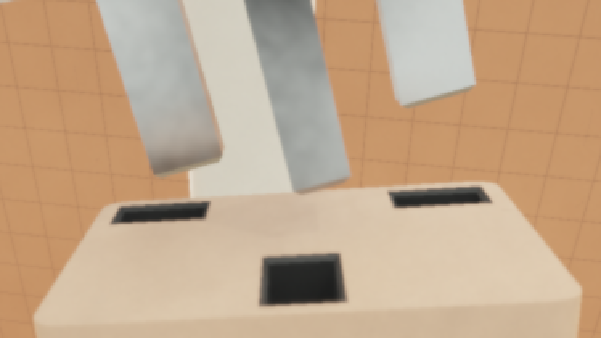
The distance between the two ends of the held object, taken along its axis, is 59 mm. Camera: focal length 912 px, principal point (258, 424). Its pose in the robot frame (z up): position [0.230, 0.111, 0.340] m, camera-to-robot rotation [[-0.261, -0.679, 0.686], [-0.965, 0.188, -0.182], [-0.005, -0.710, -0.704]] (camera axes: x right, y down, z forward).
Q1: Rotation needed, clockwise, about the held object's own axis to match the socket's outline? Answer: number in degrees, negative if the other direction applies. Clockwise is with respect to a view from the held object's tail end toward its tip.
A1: 1

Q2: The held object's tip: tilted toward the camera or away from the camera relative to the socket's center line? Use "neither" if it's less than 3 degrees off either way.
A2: neither

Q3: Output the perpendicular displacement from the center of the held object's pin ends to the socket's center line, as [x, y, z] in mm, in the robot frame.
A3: [-9.3, 4.4, 2.8]

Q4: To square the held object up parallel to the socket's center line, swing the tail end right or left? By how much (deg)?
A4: right, 12 degrees

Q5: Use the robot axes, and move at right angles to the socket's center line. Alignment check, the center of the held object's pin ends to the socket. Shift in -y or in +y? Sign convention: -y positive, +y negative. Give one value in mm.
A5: -4

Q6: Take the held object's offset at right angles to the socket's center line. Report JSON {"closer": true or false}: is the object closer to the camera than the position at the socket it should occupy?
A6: {"closer": false}

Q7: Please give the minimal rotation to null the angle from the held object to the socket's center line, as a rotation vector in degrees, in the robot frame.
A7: [11, -4, -3]

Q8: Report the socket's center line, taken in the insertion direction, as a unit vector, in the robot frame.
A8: [-0.28, 0.02, -0.96]

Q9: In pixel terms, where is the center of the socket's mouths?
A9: (300, 241)

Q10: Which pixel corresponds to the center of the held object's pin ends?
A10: (316, 155)

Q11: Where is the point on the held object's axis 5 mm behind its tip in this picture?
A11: (300, 90)

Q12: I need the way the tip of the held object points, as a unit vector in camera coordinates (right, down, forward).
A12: [0.27, 0.85, 0.45]

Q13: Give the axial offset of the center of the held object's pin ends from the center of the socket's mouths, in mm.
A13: 4 mm

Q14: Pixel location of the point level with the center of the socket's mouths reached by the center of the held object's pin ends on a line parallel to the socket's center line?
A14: (317, 200)

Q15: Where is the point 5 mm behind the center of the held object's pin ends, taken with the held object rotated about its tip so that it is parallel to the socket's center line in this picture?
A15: (313, 88)

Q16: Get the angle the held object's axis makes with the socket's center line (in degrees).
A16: 12 degrees
